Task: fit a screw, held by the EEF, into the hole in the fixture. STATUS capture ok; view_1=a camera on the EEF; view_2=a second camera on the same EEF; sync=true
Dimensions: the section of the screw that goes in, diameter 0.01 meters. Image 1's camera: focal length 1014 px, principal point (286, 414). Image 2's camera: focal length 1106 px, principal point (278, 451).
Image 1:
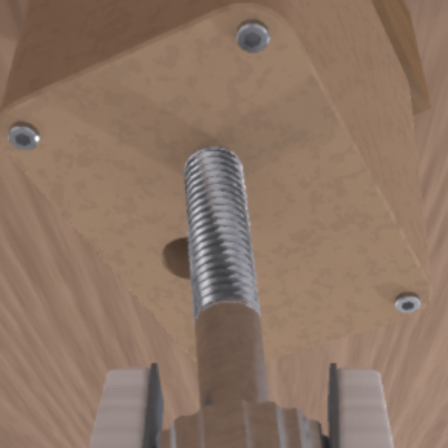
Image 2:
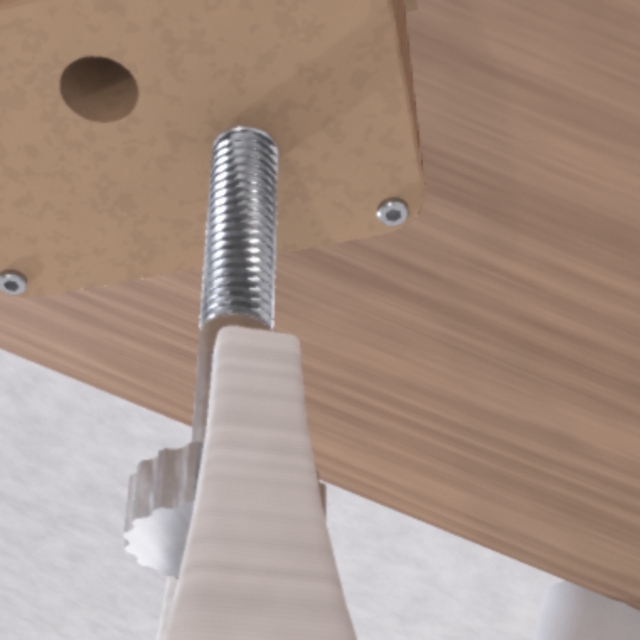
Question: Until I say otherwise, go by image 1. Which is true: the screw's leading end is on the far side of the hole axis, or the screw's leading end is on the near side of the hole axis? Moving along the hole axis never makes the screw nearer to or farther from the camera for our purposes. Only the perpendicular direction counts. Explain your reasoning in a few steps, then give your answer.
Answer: Image 1: tip at (213, 168), hole at (191, 258)
Image 2: tip at (245, 148), hole at (99, 90)
Let g be the gap along the axis, d the offset away from image 1's camera, and s the offset to the right in image 1
s ≈ 2.7 mm
In image 1 it looks -15.1 mm out along the axis: 0.72 g + 0.69 d - 0.01 s = -15.1
In image 2 it looks 22.1 mm across the axis (right is positive): -1.0 d - 0.07 s = 22.1
Solving: g = 0.4 mm, d = -22.3 mm
Answer: Near side

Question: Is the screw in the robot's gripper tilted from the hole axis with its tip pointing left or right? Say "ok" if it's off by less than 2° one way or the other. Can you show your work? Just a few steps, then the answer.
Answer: Tip at (213, 168)
50 mm back along its center line: (235, 413)
If it were straight, that would be at (198, 414)
The difference has a component of 37.6 px right
At about 7.31 px/mm, that's 37.6 / 7.31 = 5.1 mm
Its rear end leans asin(5.1 / 50) = 6° that way, so its tip points left
Answer: Left

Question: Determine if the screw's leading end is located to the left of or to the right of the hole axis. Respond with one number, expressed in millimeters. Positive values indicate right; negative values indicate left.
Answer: 2.7
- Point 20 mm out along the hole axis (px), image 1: (185, 343)
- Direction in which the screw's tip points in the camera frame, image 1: [-0.10, -0.81, 0.58]
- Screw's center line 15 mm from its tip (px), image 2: (241, 227)
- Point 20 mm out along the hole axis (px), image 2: (84, 186)
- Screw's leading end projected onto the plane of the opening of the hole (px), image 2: (245, 146)
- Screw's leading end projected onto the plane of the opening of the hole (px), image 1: (213, 165)

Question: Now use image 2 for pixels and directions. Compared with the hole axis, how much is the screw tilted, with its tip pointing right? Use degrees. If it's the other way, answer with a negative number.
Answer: 0

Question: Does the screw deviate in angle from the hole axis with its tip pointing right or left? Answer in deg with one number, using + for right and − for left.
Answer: 0
